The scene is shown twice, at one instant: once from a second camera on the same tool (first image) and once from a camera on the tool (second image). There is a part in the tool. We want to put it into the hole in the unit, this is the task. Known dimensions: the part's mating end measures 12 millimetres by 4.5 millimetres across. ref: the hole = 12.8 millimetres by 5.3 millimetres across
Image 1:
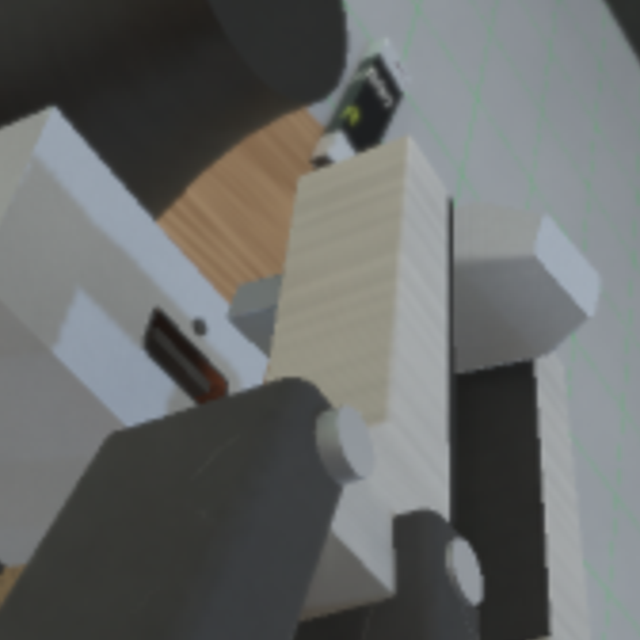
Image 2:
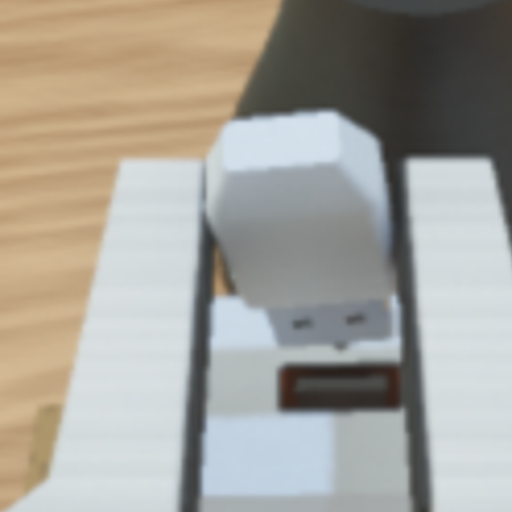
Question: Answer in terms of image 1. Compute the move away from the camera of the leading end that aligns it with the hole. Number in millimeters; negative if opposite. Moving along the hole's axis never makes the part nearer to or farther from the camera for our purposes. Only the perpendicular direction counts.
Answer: -0.5

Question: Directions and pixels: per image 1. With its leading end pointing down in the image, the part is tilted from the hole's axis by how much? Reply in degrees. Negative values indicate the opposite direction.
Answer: -3.0

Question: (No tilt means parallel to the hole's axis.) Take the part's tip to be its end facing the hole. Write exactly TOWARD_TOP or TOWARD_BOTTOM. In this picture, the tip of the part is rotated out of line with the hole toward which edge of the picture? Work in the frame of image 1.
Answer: TOWARD_TOP

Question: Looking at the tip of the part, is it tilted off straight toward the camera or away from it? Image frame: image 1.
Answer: Away

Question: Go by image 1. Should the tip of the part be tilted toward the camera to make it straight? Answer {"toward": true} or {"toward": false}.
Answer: {"toward": true}

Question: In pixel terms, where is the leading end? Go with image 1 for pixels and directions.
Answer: [268, 336]

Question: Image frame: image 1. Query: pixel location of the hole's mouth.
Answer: [186, 365]

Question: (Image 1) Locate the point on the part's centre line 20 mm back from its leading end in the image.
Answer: [423, 301]

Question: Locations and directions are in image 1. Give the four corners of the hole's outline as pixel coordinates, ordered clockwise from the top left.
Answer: [156, 308], [227, 383], [216, 421], [143, 346]

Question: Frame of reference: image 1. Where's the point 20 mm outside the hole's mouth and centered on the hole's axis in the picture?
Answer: [347, 318]

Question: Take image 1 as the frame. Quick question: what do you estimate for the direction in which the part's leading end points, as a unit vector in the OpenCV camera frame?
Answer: [-0.78, 0.28, 0.55]

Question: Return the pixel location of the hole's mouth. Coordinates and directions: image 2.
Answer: [340, 387]

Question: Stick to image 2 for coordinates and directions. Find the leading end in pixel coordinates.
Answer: [335, 324]

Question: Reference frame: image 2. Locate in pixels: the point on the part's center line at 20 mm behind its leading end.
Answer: [308, 232]

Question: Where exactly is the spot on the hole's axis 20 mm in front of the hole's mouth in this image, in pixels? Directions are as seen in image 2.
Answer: [331, 273]

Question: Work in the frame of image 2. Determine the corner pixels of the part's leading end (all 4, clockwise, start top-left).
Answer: [277, 308], [392, 299], [395, 340], [277, 349]

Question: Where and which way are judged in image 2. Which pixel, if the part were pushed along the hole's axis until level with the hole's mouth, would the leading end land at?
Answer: [340, 380]

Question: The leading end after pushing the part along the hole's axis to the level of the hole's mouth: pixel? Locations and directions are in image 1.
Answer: [188, 360]

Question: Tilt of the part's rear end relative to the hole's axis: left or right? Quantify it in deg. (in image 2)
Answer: 5.3° left

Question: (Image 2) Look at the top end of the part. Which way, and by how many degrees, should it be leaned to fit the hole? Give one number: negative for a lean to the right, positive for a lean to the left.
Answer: -5.3°
